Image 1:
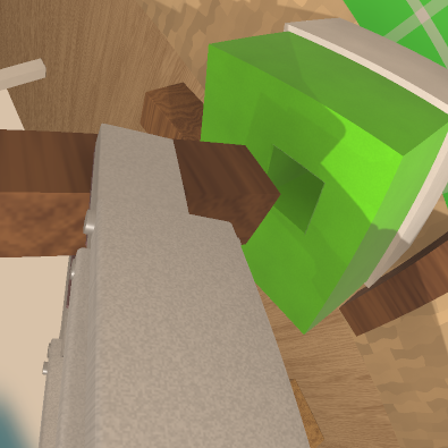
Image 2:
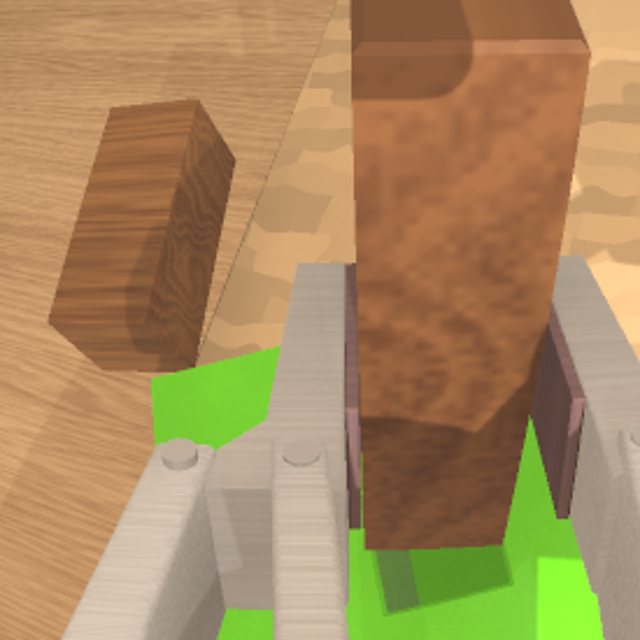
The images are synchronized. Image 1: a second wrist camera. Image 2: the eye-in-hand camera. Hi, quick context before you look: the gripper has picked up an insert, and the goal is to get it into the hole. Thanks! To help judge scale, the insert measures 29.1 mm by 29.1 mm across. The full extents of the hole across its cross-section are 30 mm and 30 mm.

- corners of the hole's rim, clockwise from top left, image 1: [272, 146], [322, 183], [303, 234], [260, 196]
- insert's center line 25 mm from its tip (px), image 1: [198, 194]
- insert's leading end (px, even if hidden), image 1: [248, 194]
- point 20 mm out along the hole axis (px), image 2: [417, 521]
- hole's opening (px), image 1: [288, 190]
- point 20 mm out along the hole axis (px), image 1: [258, 206]
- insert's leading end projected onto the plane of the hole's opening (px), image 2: [448, 518]
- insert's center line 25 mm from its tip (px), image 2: [434, 431]
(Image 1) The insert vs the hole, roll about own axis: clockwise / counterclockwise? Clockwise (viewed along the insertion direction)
clockwise
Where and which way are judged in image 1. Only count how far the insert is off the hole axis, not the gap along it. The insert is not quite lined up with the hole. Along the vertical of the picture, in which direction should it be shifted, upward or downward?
Downward
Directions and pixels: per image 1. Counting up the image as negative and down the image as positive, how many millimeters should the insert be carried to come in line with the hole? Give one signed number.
+6.3 mm
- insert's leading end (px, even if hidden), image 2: [429, 494]
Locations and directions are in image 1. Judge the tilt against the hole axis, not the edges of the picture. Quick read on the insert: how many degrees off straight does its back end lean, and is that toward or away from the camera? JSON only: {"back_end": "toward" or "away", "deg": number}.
{"back_end": "toward", "deg": 7}
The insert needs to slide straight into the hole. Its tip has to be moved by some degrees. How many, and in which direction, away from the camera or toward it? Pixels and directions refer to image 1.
7 degrees, toward the camera.
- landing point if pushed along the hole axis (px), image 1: [283, 177]
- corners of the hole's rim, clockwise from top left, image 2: [364, 499], [481, 468], [509, 582], [386, 612]
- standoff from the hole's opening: 22.8 mm
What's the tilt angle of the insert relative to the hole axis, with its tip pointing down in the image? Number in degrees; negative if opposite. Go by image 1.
+19
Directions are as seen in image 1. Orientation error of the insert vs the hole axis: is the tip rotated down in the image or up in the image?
down
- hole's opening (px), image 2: [434, 540]
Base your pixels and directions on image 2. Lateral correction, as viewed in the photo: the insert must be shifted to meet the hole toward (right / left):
Left
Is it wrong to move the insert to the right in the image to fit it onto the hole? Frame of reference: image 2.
Yes
